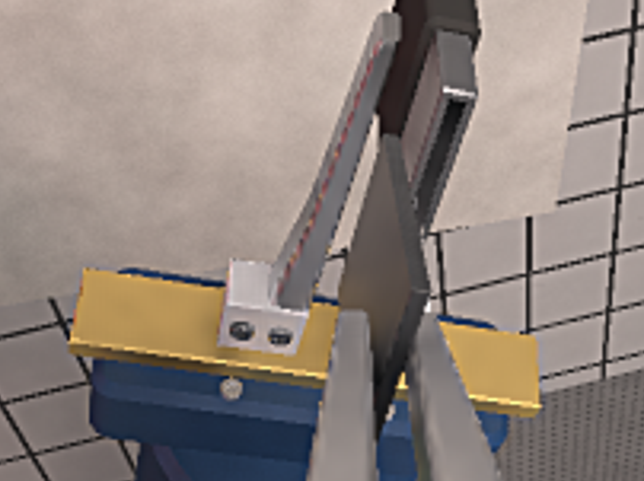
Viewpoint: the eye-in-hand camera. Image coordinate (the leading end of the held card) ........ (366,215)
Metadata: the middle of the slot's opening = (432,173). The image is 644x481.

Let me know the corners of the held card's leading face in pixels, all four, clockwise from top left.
(382,132), (399,135), (352,290), (337,288)
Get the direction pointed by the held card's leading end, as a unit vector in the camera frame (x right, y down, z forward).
[-0.08, -0.62, 0.78]
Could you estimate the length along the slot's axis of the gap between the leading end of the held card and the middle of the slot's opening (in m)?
0.0106 m
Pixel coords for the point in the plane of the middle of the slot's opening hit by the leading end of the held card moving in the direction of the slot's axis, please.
(365,163)
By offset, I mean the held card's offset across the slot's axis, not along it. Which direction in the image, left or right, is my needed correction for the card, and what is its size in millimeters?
Right, 8.9 mm
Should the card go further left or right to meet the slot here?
right
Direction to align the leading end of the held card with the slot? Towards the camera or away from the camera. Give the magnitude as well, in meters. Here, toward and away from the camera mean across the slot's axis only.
Away, 0.0023 m
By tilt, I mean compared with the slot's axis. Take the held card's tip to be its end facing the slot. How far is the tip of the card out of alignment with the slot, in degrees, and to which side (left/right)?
4 degrees, left
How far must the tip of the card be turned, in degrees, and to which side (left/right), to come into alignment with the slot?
4 degrees, right
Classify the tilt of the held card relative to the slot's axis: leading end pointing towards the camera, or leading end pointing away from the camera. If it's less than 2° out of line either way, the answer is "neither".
Away
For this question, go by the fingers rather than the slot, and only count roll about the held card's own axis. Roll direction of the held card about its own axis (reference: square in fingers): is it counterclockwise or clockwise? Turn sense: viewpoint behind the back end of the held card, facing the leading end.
Clockwise
